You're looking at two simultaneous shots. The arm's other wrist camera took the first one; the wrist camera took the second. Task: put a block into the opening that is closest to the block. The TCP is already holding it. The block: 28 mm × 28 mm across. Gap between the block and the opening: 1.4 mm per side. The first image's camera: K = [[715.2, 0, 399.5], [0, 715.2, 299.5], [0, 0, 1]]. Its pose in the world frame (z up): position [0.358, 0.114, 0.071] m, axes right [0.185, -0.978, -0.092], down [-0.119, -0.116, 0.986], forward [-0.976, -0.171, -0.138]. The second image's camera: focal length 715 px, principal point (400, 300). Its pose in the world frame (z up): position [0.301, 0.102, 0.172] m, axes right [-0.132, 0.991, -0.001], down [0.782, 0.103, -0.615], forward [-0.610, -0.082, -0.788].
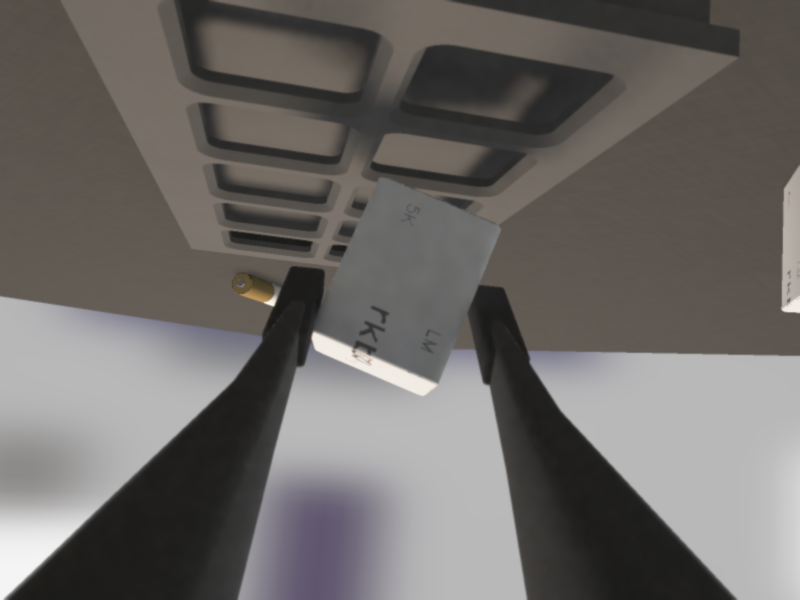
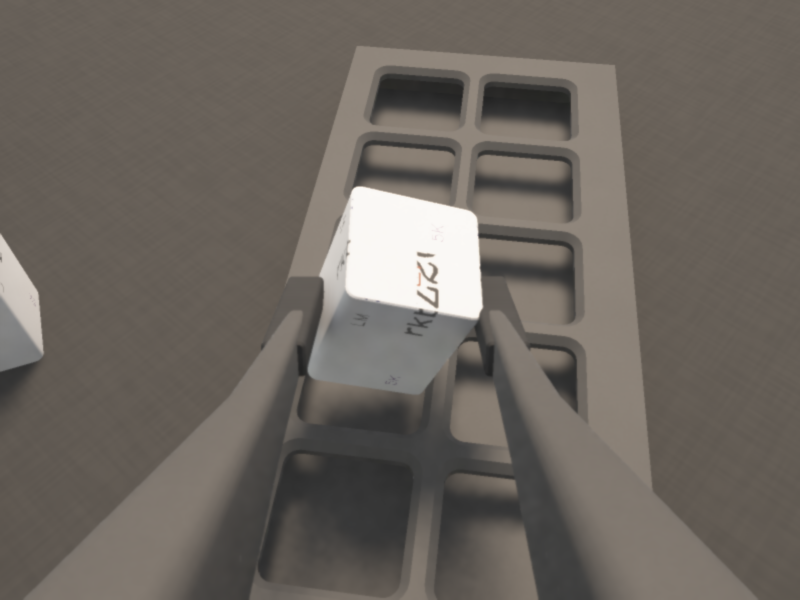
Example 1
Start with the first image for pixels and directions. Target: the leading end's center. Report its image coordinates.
(433, 221)

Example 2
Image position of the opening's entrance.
(443, 169)

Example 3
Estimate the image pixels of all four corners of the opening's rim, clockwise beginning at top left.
(388, 135), (533, 157), (488, 196), (366, 178)

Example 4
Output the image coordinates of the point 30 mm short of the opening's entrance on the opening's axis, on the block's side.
(432, 299)

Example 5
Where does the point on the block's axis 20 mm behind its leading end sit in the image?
(399, 299)

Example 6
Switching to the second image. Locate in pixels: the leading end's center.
(368, 335)

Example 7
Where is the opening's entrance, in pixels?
(365, 370)

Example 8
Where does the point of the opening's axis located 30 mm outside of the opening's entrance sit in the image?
(360, 297)

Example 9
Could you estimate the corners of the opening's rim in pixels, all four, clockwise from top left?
(318, 315), (432, 328), (419, 432), (292, 417)

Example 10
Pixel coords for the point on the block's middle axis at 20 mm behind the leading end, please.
(392, 292)

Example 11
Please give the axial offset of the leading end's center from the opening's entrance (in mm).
11.5

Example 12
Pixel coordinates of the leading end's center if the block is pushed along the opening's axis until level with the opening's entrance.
(370, 361)

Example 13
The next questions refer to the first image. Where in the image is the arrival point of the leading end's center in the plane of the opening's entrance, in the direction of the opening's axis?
(437, 172)

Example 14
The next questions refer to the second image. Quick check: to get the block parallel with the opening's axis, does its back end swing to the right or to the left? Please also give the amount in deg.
17° left

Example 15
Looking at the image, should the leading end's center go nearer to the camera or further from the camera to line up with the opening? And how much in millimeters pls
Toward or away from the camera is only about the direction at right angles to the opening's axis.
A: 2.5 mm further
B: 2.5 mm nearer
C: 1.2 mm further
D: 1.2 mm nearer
B

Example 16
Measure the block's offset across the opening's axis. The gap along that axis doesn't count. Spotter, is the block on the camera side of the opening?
No

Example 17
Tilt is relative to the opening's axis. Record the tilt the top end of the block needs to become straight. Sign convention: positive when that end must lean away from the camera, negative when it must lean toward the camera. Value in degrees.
6°

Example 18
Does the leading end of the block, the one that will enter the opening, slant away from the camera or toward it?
away

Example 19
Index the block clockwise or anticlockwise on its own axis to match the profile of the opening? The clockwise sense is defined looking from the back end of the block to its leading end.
Clockwise

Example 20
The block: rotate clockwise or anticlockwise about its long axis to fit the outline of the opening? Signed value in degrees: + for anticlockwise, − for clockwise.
-8
